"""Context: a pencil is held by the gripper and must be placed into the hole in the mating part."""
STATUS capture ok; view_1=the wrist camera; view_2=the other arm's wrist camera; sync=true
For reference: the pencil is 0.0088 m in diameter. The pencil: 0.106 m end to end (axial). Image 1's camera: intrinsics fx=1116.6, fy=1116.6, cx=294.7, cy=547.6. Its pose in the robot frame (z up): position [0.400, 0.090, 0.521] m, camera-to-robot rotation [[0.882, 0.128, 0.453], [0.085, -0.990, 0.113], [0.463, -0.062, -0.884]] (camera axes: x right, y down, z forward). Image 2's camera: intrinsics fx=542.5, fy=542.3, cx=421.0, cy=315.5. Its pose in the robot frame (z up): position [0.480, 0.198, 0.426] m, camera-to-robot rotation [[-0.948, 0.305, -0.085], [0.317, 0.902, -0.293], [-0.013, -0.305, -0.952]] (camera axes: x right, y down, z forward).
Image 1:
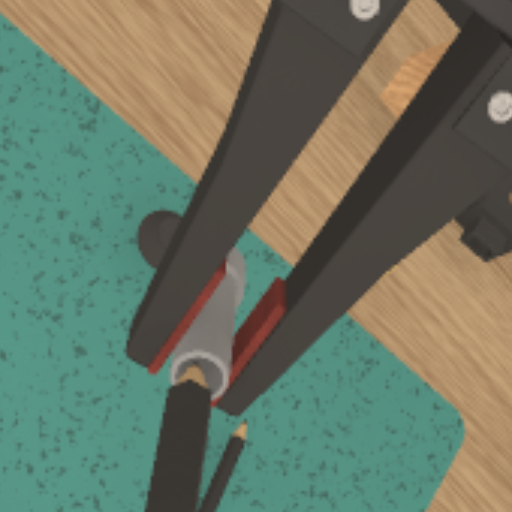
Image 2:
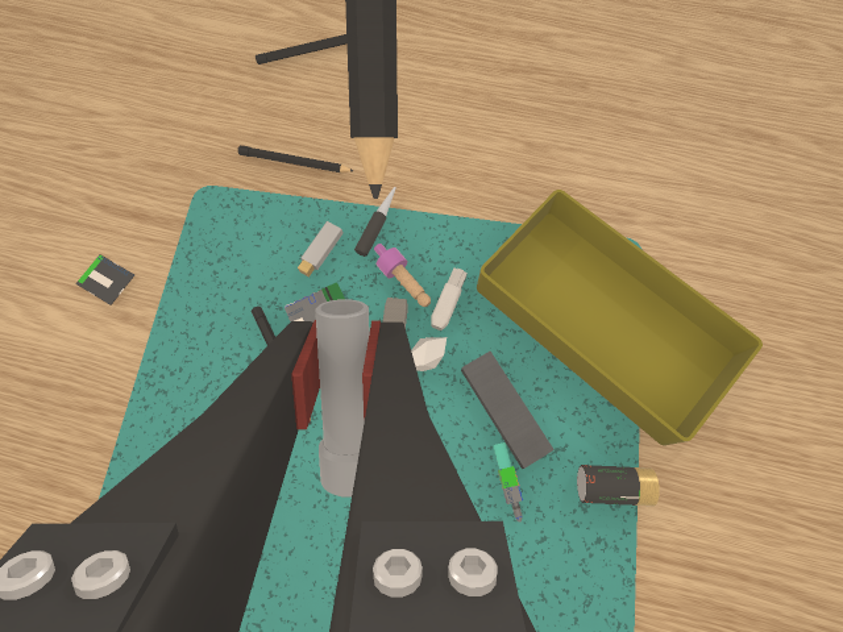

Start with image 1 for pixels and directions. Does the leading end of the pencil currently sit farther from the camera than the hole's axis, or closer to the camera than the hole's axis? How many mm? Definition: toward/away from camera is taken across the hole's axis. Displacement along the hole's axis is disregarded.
Closer, 22.0 mm

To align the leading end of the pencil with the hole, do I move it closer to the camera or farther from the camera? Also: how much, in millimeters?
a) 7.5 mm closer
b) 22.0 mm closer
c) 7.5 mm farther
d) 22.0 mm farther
d

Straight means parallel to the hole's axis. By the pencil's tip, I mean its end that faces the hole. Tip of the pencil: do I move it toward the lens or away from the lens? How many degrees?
Away from the lens, 2°
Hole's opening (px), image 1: x=199, y=378
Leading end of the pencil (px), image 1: x=195, y=363
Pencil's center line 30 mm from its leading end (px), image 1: x=178, y=468
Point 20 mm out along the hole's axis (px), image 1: x=191, y=432
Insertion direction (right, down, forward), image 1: [0.01, -0.66, 0.75]
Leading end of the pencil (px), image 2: x=375, y=198
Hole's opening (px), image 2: x=342, y=307
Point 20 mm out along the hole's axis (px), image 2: x=338, y=225
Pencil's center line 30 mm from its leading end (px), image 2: x=371, y=23
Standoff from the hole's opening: 29.1 mm
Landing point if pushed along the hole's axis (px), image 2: x=378, y=338
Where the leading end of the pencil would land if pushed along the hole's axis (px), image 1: x=206, y=286

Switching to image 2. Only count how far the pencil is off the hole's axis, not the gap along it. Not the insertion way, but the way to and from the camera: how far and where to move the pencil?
20.5 mm farther from the camera

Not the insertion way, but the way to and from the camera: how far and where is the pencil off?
20.5 mm too close to the camera

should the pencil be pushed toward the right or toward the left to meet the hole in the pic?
toward the left

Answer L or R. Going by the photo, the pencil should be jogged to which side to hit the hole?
L
